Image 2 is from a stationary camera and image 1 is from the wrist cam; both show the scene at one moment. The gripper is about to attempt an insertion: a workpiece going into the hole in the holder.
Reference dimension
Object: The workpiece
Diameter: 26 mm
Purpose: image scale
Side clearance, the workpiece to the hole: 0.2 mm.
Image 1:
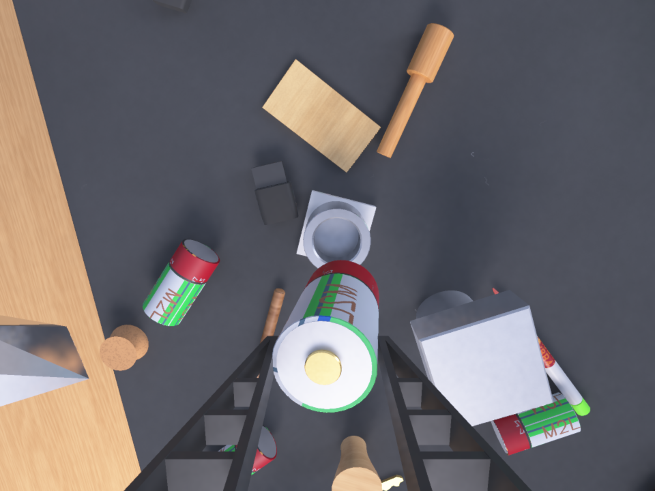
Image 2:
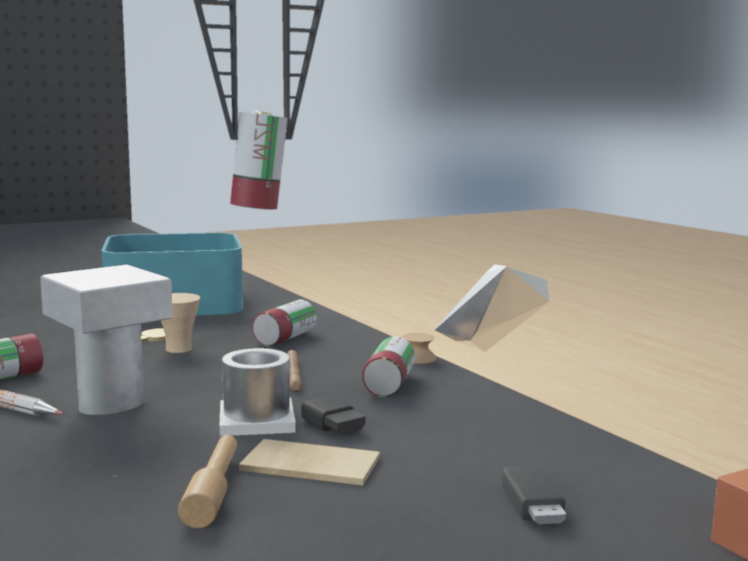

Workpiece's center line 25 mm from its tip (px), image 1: (334, 323)
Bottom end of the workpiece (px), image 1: (342, 294)
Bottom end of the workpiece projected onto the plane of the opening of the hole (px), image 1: (337, 241)
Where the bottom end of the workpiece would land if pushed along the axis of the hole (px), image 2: (255, 357)
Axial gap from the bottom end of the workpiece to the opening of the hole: 86.0 mm
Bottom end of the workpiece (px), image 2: (253, 206)
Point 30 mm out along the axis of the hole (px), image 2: (255, 306)
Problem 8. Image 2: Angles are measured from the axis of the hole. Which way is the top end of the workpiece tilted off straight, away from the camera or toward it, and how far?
Away from the camera, 2 degrees
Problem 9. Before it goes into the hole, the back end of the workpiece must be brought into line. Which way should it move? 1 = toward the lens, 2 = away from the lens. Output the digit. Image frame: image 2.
1
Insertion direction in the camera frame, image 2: [-0.01, 0.98, 0.20]
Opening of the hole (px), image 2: (256, 357)
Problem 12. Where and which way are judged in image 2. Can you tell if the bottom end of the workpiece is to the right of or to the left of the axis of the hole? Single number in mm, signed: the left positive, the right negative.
0.1
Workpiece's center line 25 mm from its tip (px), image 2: (258, 161)
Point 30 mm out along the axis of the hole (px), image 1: (338, 255)
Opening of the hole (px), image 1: (336, 241)
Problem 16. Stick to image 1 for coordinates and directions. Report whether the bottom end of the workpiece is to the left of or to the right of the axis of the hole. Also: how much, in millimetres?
Right, 0.1 mm
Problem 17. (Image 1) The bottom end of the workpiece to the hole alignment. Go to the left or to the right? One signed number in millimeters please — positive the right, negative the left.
-0.1
